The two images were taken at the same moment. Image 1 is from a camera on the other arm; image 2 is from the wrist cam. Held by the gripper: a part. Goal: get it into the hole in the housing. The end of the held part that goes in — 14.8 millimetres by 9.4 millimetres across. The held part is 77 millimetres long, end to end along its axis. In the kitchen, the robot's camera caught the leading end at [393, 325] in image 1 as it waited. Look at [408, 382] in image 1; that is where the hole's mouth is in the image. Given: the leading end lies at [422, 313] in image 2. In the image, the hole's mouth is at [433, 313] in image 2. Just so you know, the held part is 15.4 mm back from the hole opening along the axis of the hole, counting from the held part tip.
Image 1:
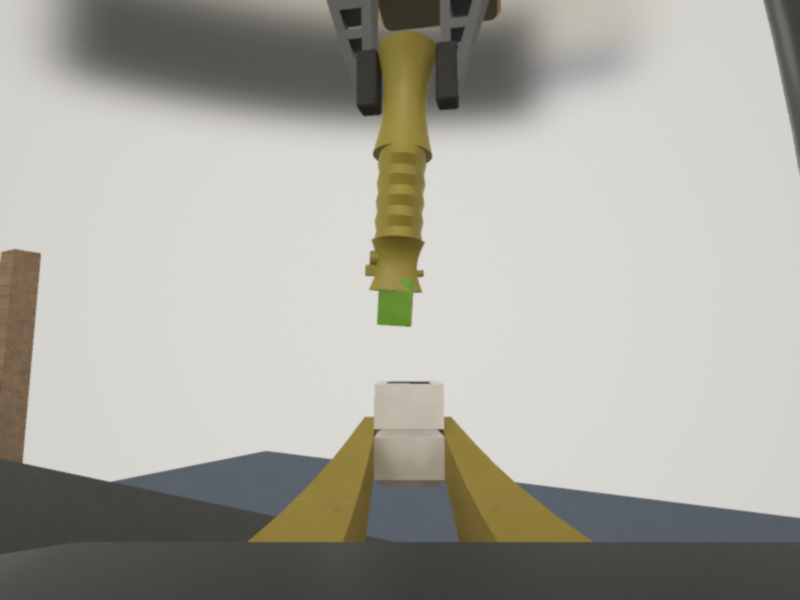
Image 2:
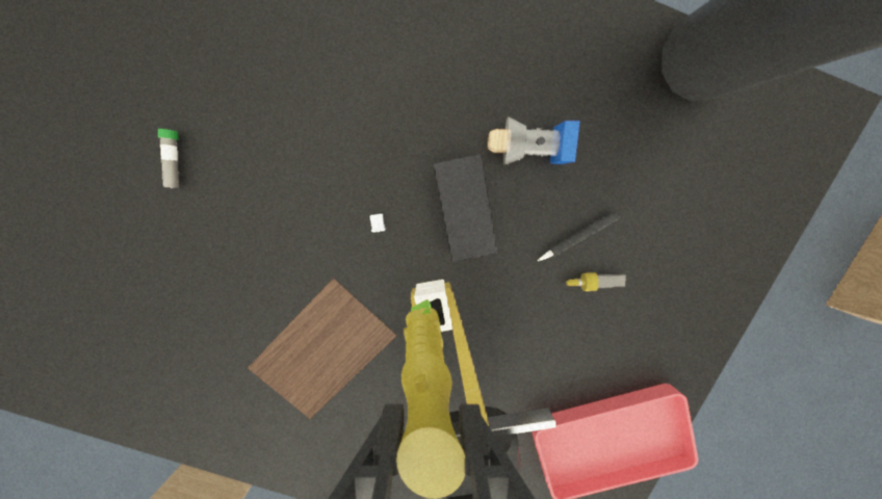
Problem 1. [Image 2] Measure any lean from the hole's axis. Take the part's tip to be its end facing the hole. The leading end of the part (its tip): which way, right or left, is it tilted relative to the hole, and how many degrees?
Left, 4°

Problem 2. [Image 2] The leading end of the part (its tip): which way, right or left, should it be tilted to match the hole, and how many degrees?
Right, 4°

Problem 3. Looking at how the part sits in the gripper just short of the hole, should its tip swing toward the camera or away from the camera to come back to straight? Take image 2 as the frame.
Its tip should swing 5° away from the camera.

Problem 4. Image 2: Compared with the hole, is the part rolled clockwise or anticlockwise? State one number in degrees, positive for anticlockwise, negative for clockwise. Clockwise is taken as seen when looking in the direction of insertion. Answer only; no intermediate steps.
2

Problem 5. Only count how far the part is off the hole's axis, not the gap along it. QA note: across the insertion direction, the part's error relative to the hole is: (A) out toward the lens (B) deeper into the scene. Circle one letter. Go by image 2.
A

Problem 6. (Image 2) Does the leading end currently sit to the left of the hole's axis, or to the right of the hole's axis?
Left

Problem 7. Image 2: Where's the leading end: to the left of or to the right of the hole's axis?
Left

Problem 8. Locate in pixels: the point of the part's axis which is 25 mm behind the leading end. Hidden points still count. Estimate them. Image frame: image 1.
[398, 235]

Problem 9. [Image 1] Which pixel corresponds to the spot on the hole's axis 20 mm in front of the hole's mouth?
[408, 306]

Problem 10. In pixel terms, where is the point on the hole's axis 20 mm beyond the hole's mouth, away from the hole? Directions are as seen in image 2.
[433, 330]

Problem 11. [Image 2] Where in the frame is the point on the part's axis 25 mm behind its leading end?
[424, 343]

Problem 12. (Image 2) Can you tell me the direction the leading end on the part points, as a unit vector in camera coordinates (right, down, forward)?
[-0.06, -0.26, 0.96]

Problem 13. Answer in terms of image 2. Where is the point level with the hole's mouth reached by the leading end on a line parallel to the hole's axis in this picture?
[423, 302]

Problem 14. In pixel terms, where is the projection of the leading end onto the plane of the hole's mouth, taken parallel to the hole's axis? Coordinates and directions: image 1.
[393, 381]

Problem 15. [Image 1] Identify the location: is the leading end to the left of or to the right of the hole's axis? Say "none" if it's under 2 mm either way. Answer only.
Left

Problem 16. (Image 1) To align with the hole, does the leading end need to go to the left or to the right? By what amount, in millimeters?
Right, 4.0 mm

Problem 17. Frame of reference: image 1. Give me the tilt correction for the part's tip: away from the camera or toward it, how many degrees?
Toward the camera, 6°
